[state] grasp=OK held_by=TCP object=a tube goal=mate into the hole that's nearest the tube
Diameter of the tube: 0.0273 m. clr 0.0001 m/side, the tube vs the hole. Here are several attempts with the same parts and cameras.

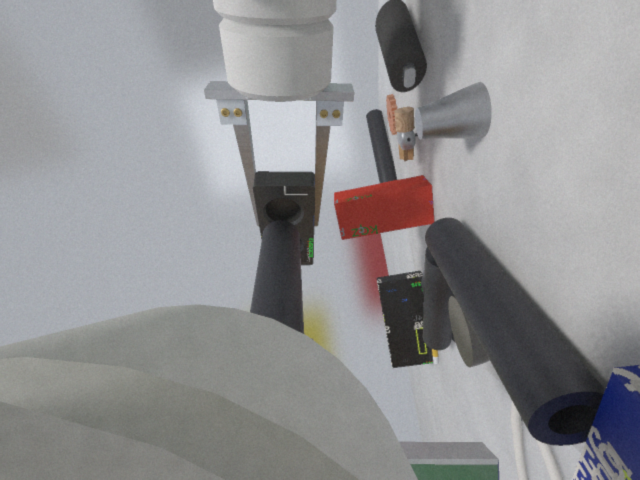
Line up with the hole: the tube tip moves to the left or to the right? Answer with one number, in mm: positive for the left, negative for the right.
-1

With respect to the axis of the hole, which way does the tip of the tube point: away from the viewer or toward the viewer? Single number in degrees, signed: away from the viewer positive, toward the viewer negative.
22

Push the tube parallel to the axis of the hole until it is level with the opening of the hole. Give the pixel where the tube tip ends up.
(282, 215)

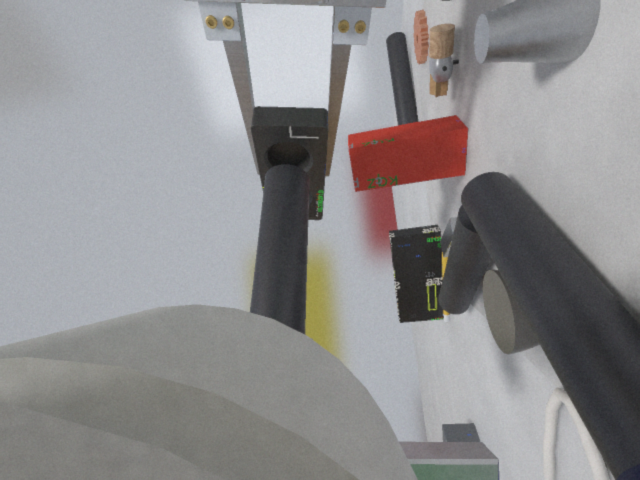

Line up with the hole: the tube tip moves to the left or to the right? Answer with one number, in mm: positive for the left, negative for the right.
0

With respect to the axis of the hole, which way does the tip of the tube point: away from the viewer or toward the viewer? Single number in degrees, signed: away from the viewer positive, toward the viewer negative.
0

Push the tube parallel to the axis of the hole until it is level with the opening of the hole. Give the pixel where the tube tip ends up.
(288, 160)

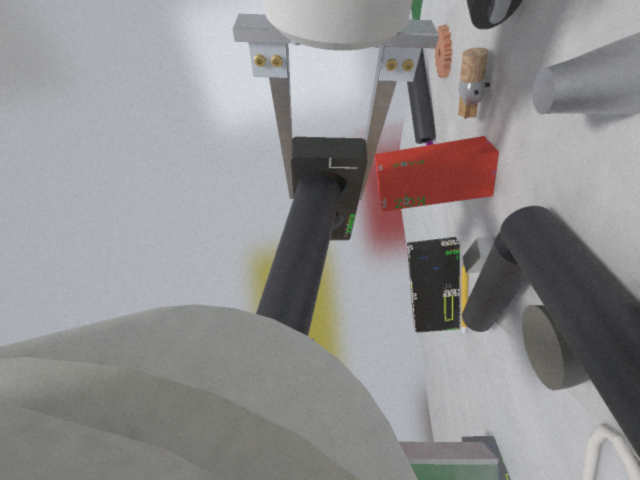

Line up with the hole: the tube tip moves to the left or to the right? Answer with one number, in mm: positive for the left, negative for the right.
-3

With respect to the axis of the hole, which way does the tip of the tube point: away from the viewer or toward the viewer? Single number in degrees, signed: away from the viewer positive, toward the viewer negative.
5

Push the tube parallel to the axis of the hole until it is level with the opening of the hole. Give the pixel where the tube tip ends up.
(319, 185)

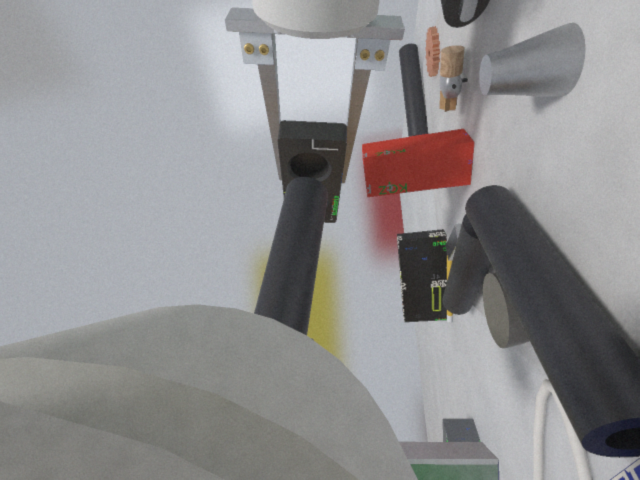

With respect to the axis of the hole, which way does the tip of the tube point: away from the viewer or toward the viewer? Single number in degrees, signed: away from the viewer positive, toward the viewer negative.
7

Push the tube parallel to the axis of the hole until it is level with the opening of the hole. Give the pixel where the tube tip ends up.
(309, 162)

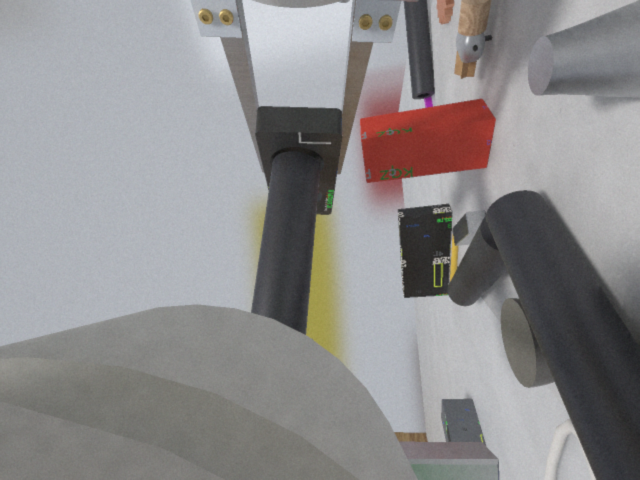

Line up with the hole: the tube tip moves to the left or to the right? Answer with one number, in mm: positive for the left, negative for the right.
0

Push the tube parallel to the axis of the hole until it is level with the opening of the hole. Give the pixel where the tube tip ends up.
(296, 161)

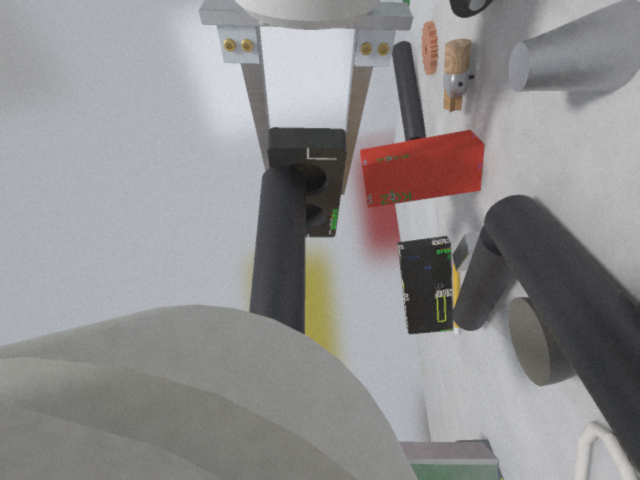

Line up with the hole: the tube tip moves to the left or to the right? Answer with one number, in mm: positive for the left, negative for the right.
-13

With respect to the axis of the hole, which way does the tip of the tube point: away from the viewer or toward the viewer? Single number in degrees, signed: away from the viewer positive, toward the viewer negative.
0

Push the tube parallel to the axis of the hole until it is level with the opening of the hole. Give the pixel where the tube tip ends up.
(284, 179)

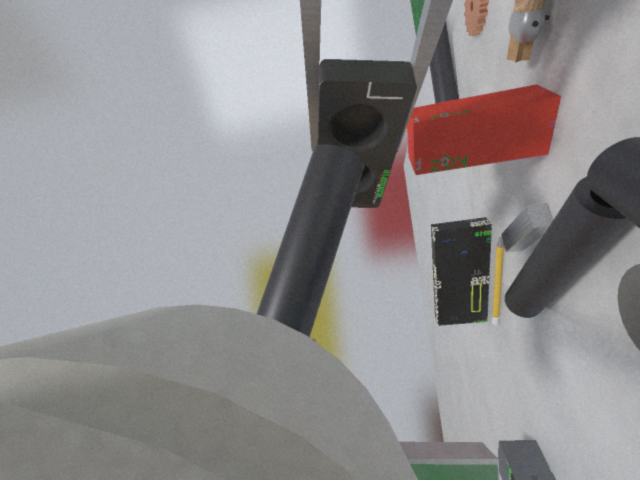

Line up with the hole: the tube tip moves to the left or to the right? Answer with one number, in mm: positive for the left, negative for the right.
-10

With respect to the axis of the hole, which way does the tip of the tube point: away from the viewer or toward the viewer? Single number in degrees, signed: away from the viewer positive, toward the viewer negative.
-19

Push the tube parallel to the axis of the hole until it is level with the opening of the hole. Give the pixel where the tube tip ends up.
(338, 137)

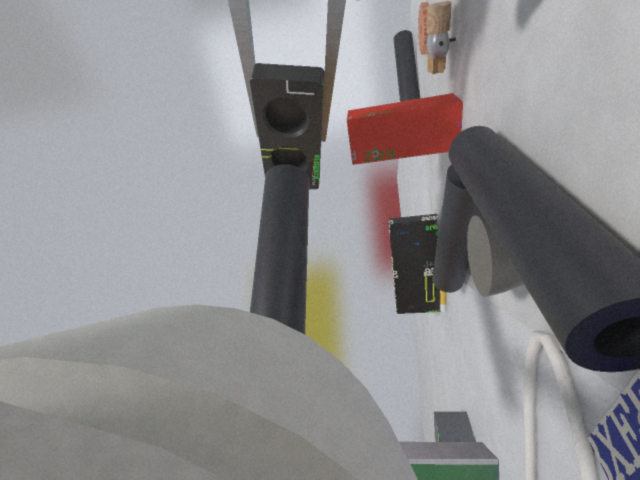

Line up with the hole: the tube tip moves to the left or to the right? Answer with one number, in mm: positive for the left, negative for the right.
7

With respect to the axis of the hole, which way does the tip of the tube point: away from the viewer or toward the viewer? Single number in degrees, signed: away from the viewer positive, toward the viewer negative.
-2

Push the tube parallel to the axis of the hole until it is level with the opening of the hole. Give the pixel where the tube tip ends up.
(294, 130)
